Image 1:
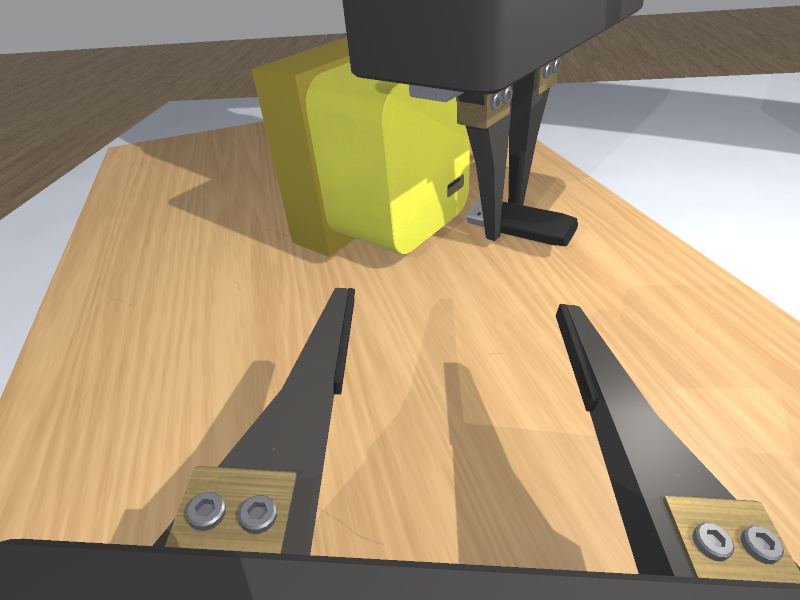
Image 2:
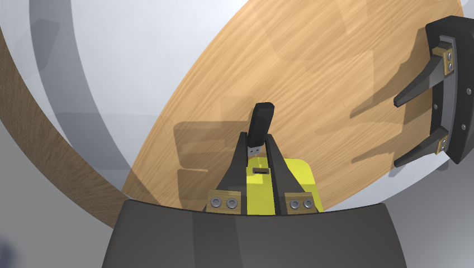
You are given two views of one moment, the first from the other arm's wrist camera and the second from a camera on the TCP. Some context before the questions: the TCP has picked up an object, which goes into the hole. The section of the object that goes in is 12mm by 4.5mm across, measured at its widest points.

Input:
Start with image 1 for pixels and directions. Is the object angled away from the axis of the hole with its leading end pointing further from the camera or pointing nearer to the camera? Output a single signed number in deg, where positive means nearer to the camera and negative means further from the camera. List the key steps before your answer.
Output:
If it were straight, the object would be seen about 63° from end-on
It's seen about 59° from end-on
Its rear end leans 63 - 59 = 4° nearer to the camera, so its leading end points further from the camera
=> -4
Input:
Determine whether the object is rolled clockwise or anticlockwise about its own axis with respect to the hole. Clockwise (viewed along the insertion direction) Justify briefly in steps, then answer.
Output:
Across its leading end, its midline runs from (466, 220) to (479, 201)
Matched to the hole, that would run from (465, 216) to (479, 205)
So it's rolled about 21° anticlockwise
=> anticlockwise
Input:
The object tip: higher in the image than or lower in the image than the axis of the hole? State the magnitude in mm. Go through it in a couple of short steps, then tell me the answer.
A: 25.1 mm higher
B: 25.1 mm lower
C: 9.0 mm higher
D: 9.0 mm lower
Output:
Leading end at (472, 210), hole at (455, 185)
Gap along the axis ≈ 4.8 mm
Pushed straight in, it lands at (464, 208)
Its miss has a component of 19.9 px toward the bottom of the picture
Scale that way ≈ 2.22 px/mm
Offset = 19.9 / 2.22 = 9.0 mm
=> D
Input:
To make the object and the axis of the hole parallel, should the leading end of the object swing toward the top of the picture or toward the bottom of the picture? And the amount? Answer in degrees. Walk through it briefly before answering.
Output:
Leading end at (472, 210)
30 mm back along its center line: (530, 223)
If it were straight, that would be at (531, 227)
The difference has a component of 3.3 px toward the top of the picture
At about 2.33 px/mm, that's 3.3 / 2.33 = 1.4 mm
Its rear end leans asin(1.4 / 30) = 3° that way, so its leading end points toward the bottom of the picture
=> 3° up
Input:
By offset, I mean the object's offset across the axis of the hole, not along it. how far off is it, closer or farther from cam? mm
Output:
farther, 13.9 mm
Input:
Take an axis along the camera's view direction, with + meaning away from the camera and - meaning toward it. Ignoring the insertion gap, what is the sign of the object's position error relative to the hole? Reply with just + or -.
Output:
+
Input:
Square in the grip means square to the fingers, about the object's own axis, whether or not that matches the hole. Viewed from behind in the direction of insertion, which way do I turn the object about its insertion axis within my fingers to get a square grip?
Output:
Clockwise
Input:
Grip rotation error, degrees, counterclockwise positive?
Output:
+21°
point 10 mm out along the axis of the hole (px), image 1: (474, 190)
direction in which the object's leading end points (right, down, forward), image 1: [-0.76, -0.28, 0.59]
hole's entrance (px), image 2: (261, 170)
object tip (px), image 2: (252, 153)
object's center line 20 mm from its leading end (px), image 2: (256, 136)
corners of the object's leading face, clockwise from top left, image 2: (244, 152), (257, 149), (259, 153), (246, 156)
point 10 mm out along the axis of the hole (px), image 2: (263, 162)
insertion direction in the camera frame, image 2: [-0.08, 0.78, 0.63]
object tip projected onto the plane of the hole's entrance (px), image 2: (251, 157)
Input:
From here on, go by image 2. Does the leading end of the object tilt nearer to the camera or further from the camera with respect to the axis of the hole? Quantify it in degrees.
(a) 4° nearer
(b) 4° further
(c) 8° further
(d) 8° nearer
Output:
b
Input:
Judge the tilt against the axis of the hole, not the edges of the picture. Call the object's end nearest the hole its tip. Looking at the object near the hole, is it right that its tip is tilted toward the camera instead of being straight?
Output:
No
